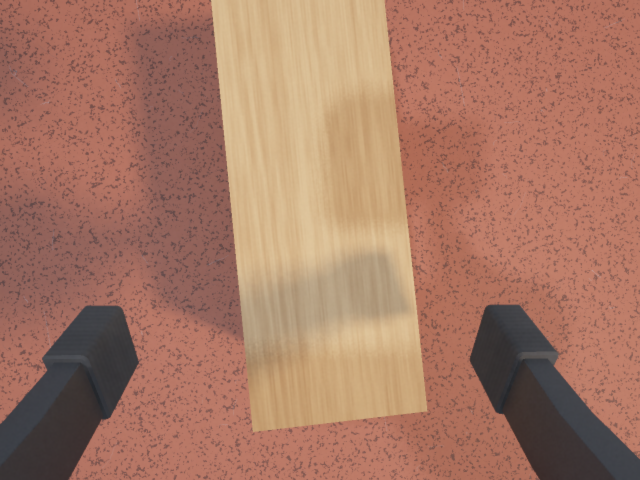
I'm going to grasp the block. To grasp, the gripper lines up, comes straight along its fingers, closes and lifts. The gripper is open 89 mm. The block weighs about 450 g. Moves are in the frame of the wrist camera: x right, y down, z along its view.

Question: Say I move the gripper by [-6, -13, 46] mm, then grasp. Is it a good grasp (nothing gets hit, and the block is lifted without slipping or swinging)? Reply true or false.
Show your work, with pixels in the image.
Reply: Open fingertips: [180, 270] and [410, 270]
Their height above the table: 68 mm
Way in: clear.
The fingers overlap it by 26 mm from their tips.
Width at the pads: 59 mm
Once gripped, the pads press on it head-on.
Weight: about 450 g
Center of mass: [315, 213]
The pads can hold that.
Answer: true

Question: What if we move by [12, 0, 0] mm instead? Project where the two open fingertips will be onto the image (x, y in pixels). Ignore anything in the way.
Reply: [181, 335] and [523, 333]

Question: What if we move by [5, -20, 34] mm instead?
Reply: [197, 252] and [450, 252]
